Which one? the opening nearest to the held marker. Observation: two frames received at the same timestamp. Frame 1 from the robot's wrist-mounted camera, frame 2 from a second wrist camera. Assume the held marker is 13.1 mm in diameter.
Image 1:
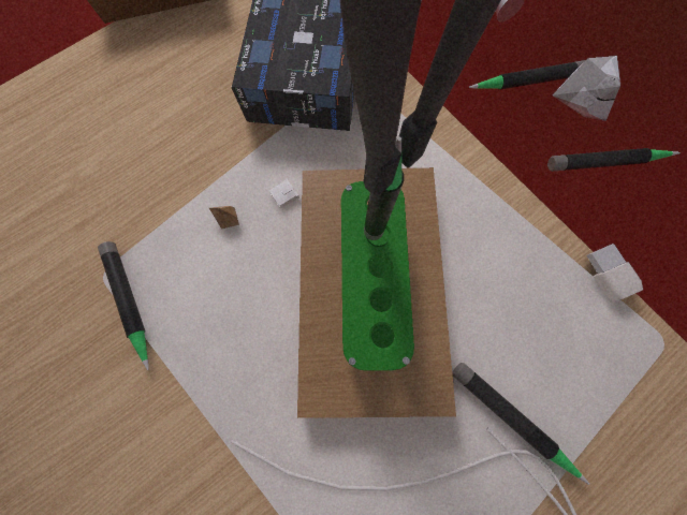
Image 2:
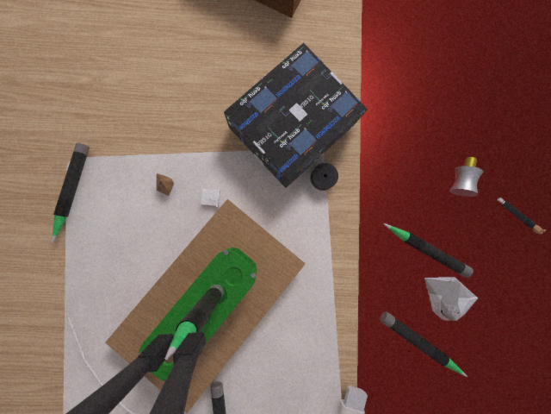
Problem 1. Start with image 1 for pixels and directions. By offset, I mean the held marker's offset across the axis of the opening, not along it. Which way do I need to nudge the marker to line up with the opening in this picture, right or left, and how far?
Right, 3.7 mm
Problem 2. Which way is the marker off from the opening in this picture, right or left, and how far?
Left, 3.7 mm
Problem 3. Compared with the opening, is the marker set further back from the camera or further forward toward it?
Further back
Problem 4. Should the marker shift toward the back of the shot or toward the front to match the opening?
Toward the front
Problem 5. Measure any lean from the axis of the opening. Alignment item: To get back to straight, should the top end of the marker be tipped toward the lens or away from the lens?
The top end should be tipped 4° away from the lens.
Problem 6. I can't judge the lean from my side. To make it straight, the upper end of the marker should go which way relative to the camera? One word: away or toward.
away
